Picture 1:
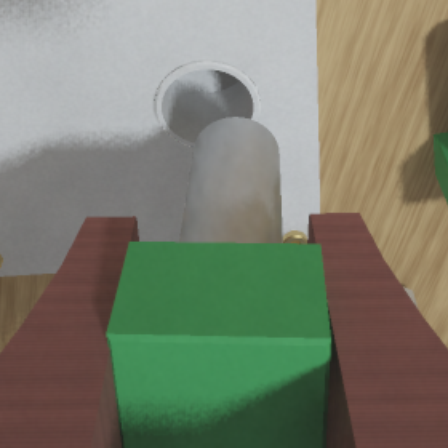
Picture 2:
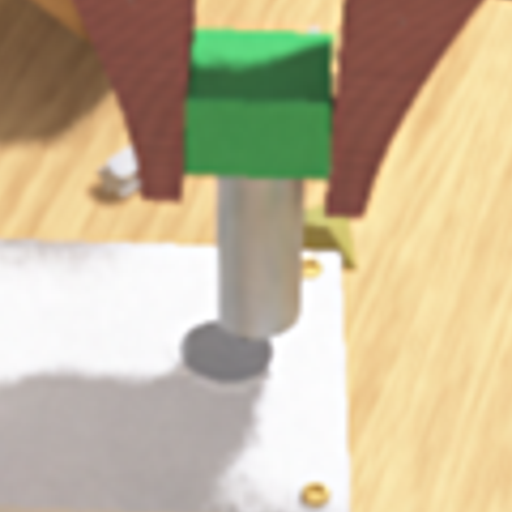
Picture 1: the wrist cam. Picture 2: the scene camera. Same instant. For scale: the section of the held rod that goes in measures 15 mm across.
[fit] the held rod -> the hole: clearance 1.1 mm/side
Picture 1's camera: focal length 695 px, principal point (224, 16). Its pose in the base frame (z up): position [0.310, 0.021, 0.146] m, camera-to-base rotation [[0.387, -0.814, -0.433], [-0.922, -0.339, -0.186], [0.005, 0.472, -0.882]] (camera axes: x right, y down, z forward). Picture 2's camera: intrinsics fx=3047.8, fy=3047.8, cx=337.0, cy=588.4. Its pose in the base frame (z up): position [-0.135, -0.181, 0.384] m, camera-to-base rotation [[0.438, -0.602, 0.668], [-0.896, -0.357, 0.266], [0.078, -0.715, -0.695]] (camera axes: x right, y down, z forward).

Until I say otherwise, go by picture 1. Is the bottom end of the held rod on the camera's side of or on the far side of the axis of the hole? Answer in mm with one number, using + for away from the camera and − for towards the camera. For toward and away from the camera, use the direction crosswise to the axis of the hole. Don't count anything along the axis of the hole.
2

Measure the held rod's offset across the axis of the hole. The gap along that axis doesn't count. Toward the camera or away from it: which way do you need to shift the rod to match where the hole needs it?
Toward

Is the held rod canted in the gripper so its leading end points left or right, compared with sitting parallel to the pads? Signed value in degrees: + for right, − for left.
3

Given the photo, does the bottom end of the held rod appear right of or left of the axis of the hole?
right

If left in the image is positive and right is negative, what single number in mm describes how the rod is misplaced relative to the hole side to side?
-5 mm

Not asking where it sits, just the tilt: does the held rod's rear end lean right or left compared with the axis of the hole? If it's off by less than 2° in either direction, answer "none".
left

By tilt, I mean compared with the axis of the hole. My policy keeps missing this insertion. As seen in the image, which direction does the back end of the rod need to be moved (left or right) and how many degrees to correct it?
Right, 3 degrees

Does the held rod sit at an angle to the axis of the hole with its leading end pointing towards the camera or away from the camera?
away

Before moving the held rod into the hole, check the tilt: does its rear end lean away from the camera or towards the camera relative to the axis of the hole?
towards
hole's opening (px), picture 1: (207, 108)
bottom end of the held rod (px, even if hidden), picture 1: (236, 147)
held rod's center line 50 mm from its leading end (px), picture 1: (221, 407)
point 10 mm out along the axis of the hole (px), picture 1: (206, 142)
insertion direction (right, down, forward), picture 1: [0.00, -0.47, 0.88]
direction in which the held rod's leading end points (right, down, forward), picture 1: [0.05, -0.41, 0.91]
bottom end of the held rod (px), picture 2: (258, 323)
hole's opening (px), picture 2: (226, 349)
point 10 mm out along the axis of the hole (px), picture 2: (229, 305)
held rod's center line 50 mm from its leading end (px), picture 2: (261, 70)
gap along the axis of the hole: 9 mm
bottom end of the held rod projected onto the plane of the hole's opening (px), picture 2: (255, 361)
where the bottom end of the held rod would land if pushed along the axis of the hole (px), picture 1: (235, 118)
